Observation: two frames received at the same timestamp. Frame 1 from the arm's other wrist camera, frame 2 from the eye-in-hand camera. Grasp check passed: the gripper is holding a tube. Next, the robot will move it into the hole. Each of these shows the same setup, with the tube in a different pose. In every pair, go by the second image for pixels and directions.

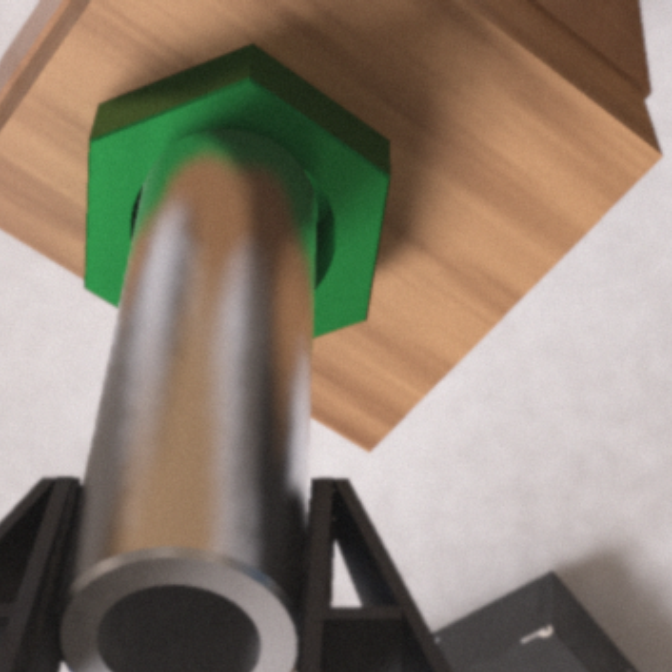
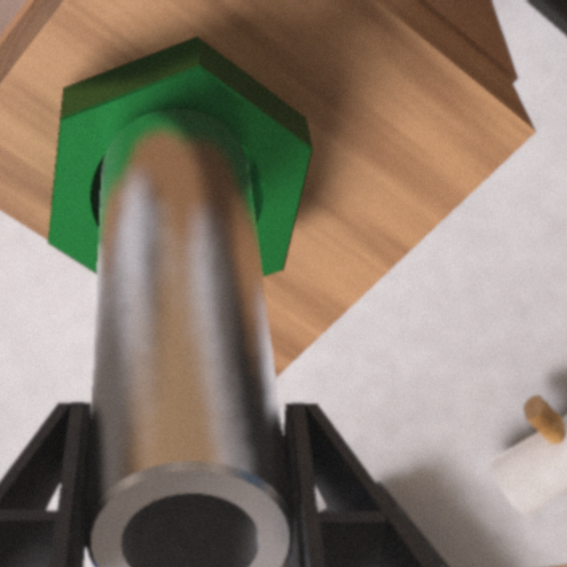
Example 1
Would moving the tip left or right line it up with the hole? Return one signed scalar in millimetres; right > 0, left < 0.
0.1
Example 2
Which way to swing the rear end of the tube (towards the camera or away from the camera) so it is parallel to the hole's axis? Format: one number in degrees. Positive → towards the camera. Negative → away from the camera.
0.0
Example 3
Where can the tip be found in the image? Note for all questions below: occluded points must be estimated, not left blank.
(175, 176)
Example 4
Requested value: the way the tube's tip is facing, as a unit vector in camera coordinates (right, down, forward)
[-0.01, -0.63, 0.77]

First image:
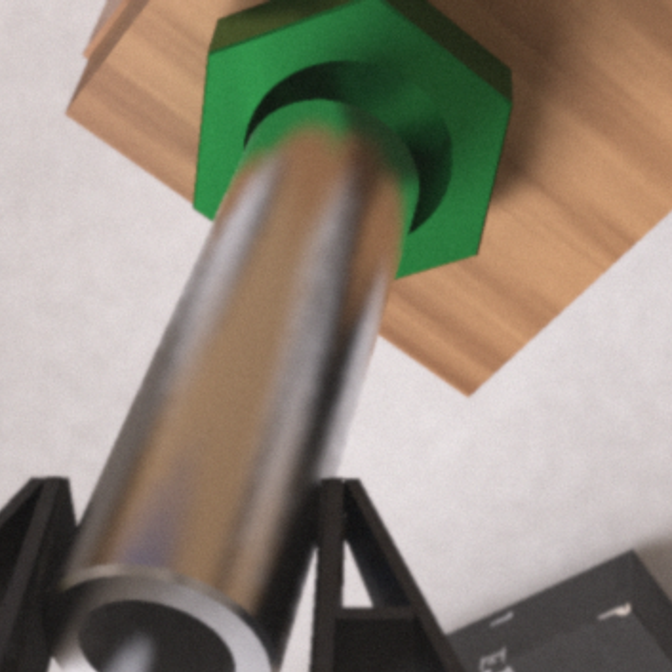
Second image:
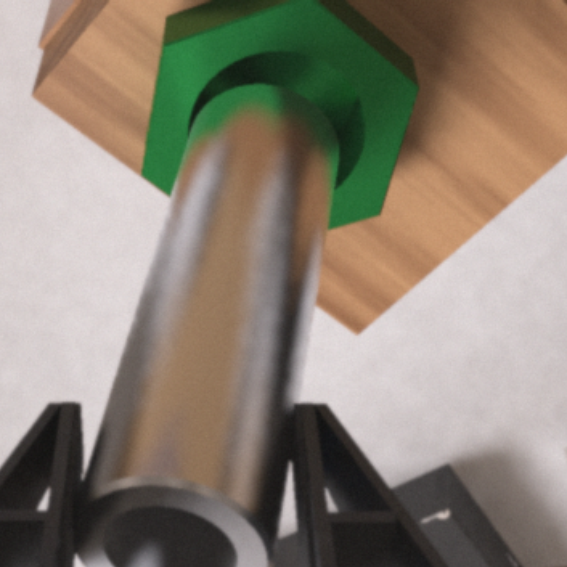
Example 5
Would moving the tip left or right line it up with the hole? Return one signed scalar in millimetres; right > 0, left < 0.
2.1
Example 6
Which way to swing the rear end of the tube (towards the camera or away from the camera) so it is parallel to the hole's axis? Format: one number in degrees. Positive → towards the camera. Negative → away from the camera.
4.2
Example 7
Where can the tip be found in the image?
(263, 151)
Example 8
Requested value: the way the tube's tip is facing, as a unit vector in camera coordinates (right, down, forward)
[0.18, -0.69, 0.70]

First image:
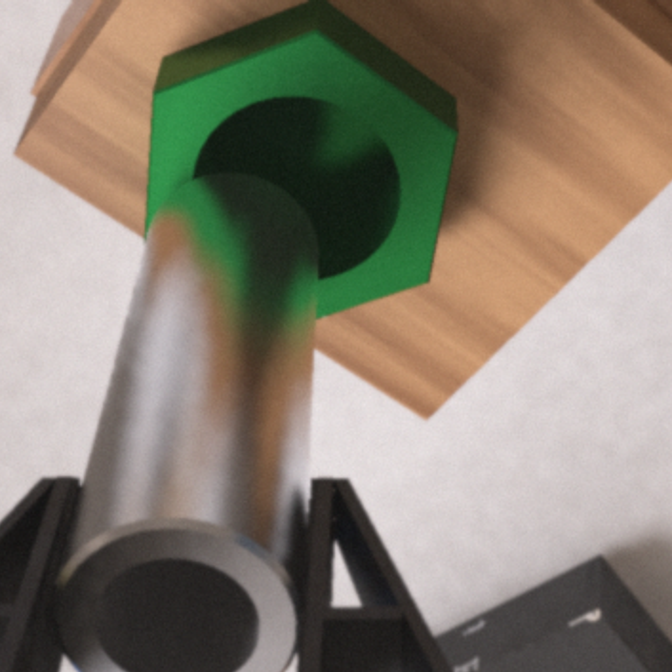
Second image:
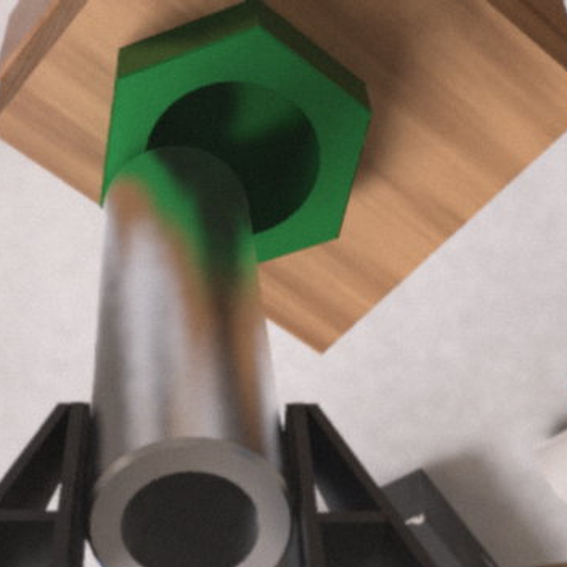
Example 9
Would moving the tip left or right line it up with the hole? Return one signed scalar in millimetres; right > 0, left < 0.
9.1
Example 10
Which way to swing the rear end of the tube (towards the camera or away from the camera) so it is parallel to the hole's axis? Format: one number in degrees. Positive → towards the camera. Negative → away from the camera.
-6.5
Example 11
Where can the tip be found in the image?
(175, 214)
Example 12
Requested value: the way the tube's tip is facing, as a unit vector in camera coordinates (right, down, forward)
[-0.01, -0.54, 0.84]

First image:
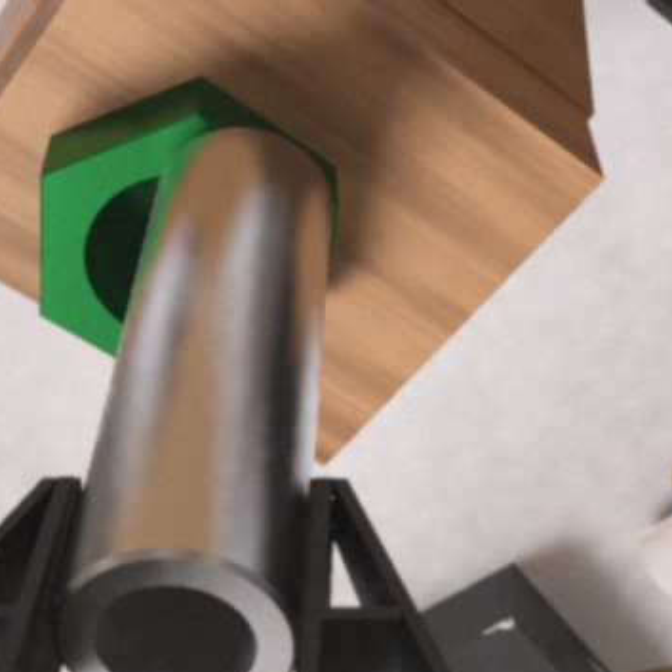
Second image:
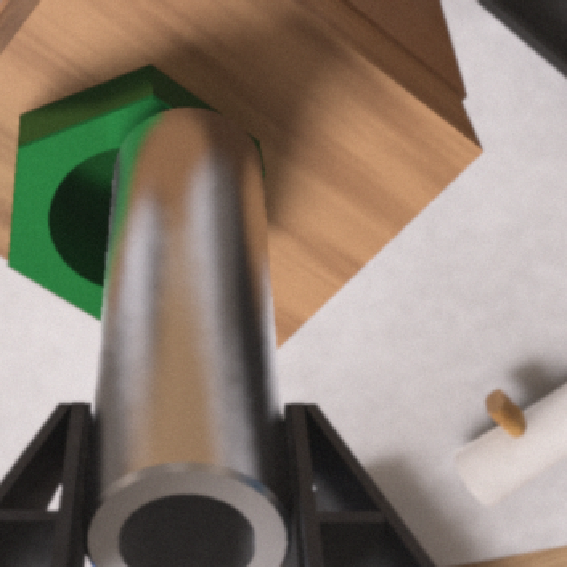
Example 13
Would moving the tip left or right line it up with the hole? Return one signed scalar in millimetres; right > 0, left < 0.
-9.3
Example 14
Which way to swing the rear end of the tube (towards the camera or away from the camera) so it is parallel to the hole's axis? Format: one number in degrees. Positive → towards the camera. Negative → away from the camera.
-1.1
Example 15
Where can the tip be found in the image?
(188, 175)
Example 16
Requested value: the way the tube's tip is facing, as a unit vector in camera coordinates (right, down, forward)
[0.01, -0.64, 0.77]

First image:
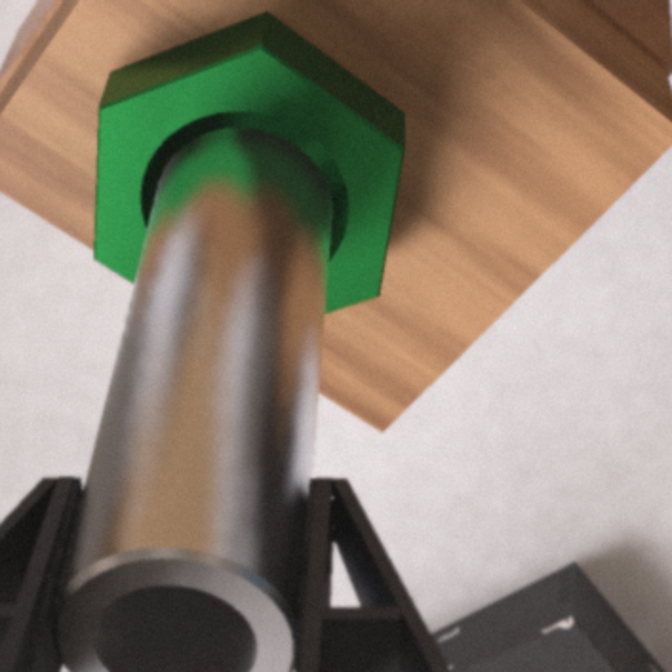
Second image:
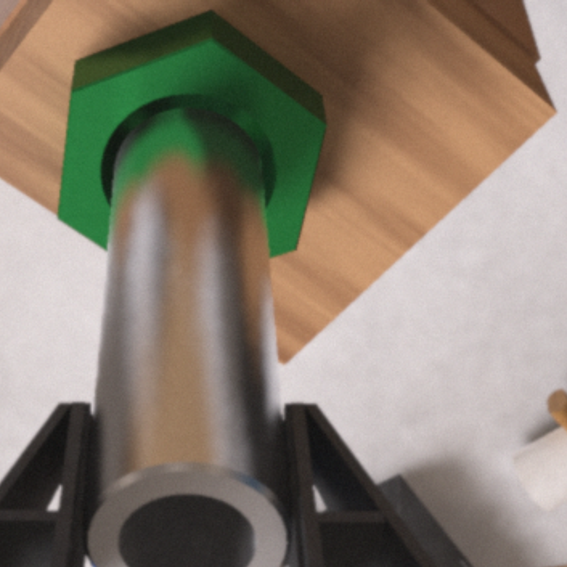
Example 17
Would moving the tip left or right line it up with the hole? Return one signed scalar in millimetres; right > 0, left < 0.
0.0
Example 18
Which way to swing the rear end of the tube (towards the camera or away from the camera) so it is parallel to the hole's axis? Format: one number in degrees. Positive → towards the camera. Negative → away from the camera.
0.0
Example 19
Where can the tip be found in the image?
(188, 175)
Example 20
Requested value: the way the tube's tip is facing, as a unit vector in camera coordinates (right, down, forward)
[0.01, -0.64, 0.77]
